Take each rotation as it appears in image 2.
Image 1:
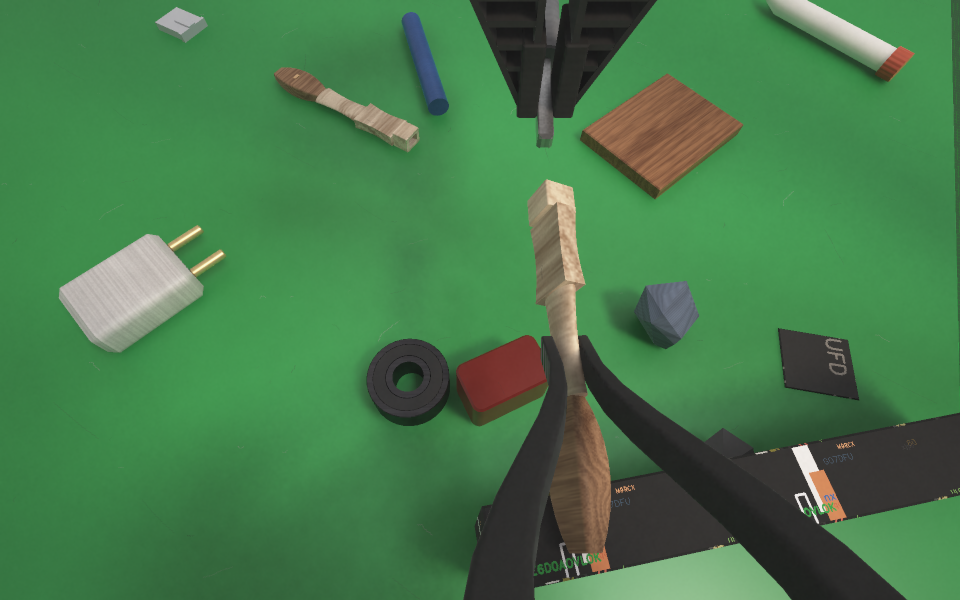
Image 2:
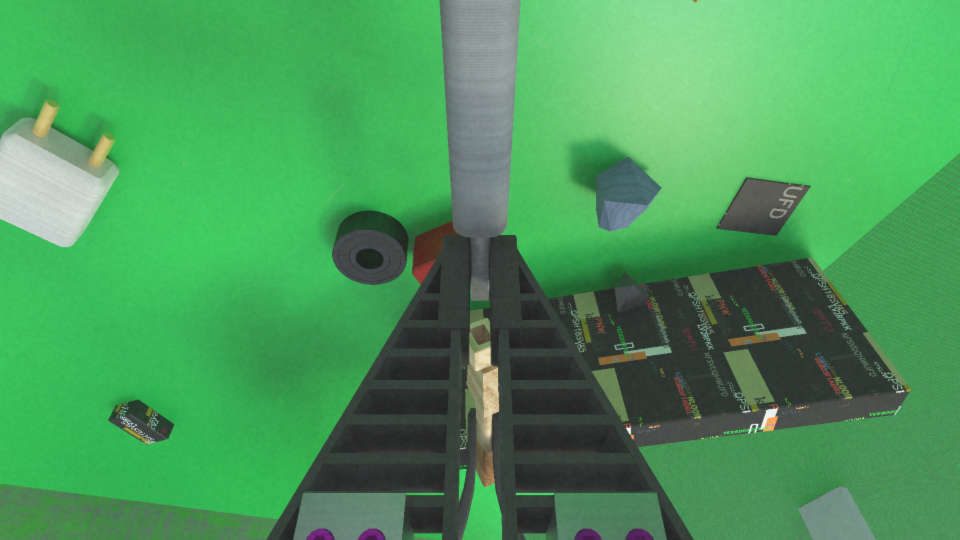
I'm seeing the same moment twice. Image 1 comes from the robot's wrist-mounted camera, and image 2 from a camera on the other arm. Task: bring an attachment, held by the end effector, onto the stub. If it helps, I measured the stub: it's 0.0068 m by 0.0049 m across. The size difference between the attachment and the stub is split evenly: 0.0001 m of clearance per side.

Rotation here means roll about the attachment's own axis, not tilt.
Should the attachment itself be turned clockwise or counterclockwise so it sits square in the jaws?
Clockwise
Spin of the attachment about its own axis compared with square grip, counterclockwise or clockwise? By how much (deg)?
Counterclockwise, 25°
